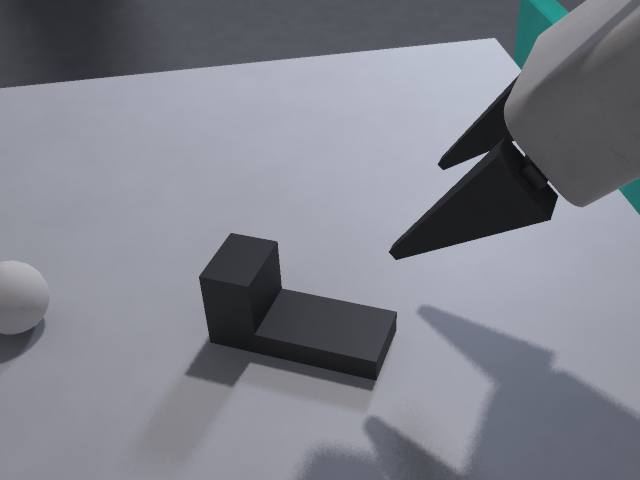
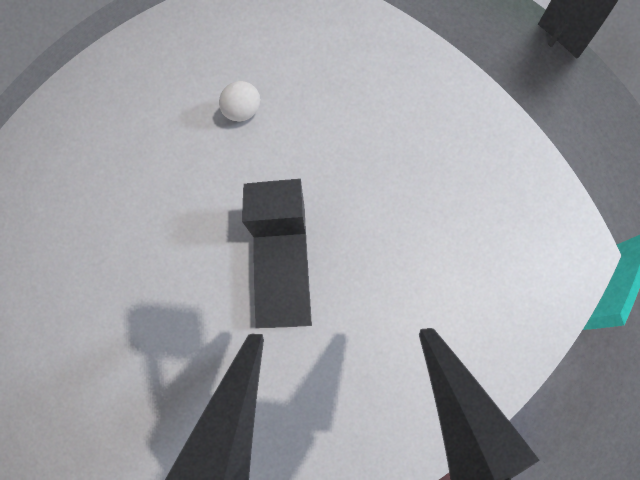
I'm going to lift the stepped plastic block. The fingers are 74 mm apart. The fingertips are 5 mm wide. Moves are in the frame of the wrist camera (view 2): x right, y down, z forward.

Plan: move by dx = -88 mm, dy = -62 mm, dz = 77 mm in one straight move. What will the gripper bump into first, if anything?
The stepped plastic block

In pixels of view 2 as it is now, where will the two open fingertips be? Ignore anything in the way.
(175, 218) and (264, 215)

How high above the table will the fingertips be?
16 mm

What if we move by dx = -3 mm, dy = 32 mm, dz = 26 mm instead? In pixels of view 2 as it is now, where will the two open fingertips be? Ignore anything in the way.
(268, 371) and (395, 368)

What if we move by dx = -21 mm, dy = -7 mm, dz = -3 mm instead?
(217, 322) and (379, 322)

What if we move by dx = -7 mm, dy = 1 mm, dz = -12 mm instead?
(241, 347) and (412, 344)

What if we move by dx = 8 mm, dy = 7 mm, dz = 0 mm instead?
(280, 351) and (432, 344)

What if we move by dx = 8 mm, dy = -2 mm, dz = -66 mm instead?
(245, 417) and (518, 388)

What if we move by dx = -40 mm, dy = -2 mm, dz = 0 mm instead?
(185, 327) and (335, 331)

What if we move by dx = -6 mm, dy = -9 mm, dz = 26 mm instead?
(261, 305) and (395, 302)

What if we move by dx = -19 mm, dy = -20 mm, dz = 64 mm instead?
(253, 276) and (361, 274)
